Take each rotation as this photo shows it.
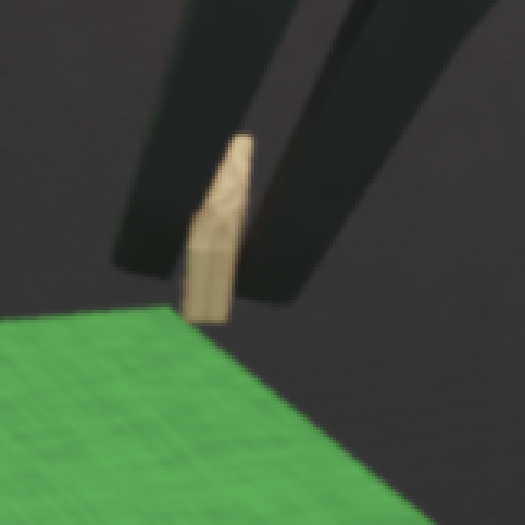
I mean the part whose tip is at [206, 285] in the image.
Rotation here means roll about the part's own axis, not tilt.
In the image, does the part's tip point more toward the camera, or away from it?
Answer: toward

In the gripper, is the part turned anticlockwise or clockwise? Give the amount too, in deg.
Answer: 17 degrees anticlockwise
